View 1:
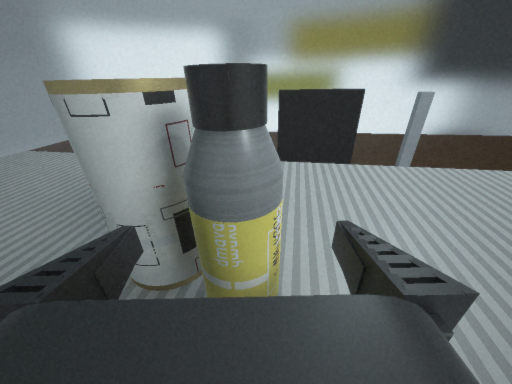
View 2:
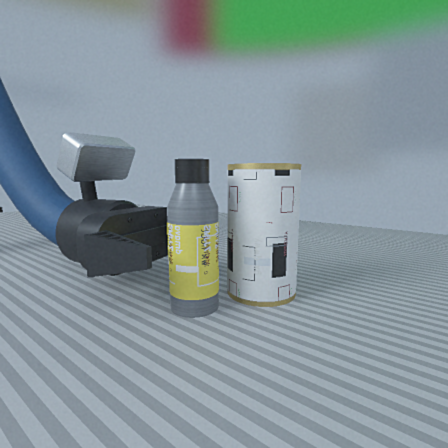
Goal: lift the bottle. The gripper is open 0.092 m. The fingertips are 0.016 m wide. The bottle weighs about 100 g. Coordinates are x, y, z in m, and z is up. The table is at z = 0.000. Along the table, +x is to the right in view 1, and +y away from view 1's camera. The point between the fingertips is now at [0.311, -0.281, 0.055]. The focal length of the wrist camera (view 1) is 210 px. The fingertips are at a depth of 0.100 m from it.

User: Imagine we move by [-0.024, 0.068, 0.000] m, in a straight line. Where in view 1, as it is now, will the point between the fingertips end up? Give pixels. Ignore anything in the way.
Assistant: [211, 177]

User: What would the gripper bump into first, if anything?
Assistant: The can

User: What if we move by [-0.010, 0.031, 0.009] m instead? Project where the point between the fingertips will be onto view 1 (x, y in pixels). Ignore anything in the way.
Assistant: [222, 189]

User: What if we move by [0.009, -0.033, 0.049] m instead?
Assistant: [252, 162]
